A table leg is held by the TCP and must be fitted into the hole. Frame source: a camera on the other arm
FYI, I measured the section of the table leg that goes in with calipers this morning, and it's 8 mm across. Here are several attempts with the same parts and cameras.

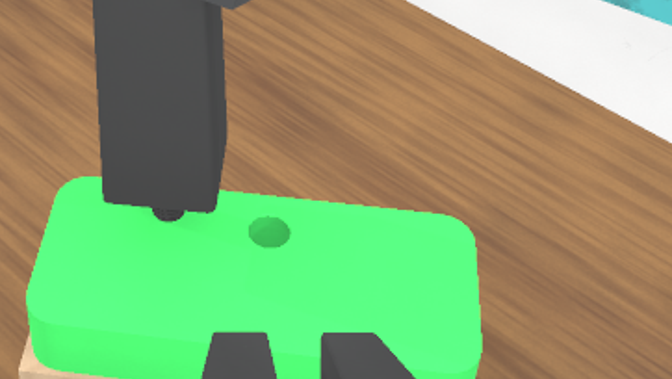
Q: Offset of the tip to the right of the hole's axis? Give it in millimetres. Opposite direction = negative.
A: -23
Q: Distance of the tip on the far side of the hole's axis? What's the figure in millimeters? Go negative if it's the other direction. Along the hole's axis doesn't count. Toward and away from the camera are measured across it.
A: 5
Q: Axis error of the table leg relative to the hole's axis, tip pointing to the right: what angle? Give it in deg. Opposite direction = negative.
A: 1

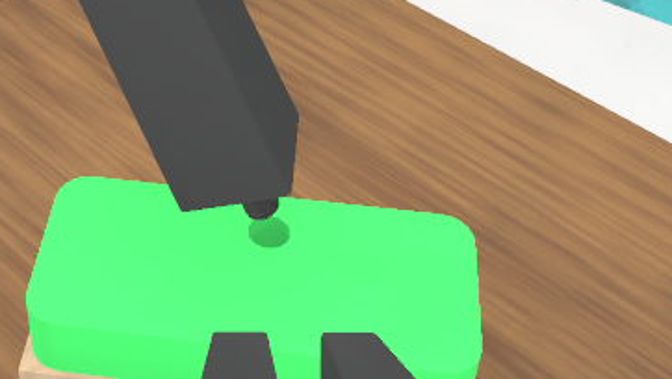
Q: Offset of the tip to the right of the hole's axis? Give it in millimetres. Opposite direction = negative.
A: -2
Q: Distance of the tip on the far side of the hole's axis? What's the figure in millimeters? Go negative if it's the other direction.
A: -2
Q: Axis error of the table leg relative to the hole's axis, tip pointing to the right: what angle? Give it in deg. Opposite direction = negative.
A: 21
